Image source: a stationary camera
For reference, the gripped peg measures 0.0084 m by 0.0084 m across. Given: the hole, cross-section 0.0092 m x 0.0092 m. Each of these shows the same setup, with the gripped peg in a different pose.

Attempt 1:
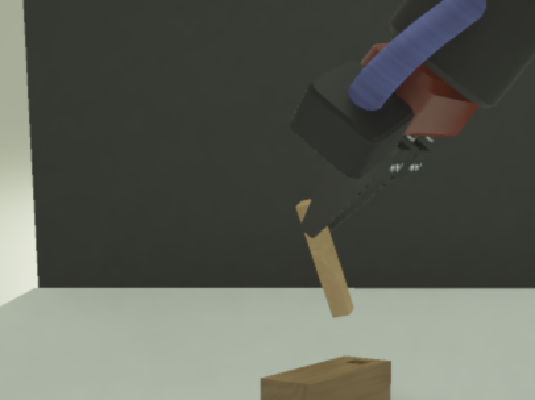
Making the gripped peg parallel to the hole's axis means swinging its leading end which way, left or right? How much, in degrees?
left, 17°
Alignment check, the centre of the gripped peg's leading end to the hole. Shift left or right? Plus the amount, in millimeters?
right, 6.7 mm
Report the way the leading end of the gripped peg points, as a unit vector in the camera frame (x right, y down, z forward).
[0.25, 0.88, 0.40]

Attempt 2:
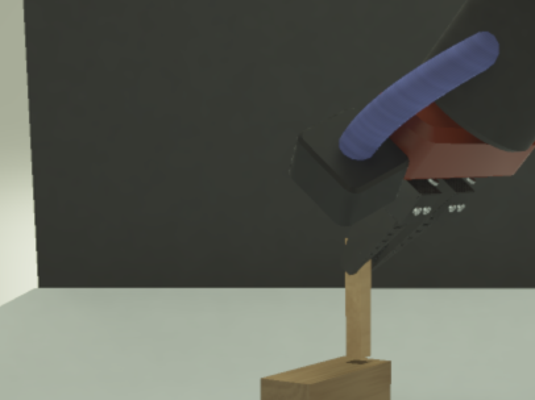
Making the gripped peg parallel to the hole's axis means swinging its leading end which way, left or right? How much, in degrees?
0°
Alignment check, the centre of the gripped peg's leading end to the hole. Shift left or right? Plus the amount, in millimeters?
0.0 mm
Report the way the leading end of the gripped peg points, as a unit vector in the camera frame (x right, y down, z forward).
[-0.02, 0.98, 0.19]
